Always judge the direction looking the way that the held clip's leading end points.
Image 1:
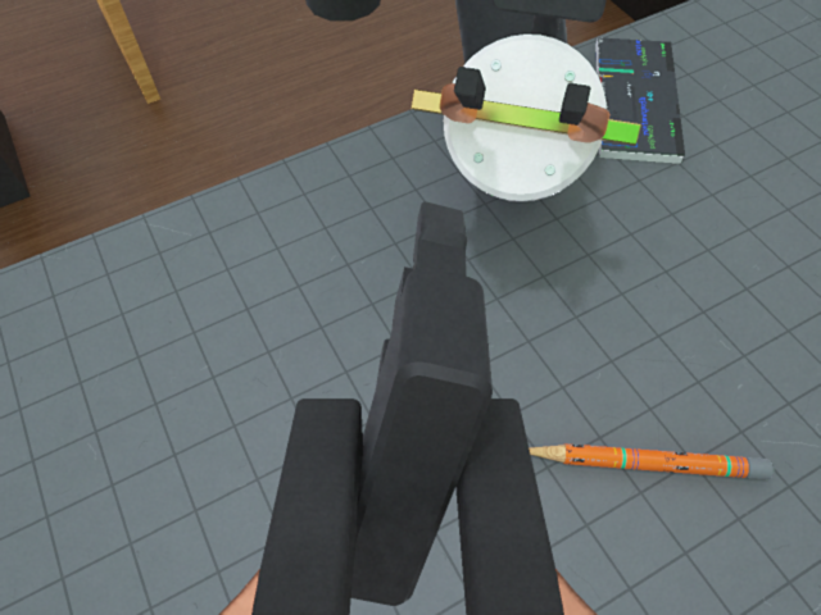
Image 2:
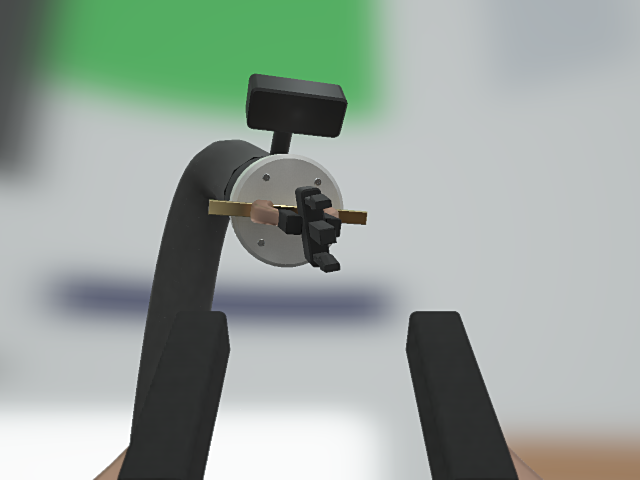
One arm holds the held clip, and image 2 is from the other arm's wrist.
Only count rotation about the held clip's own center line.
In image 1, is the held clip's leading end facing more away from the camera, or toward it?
Away

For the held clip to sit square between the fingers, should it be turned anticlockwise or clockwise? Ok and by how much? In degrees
Anticlockwise, 14 degrees

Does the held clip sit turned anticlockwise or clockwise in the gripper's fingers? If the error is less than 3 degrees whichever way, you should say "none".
Clockwise
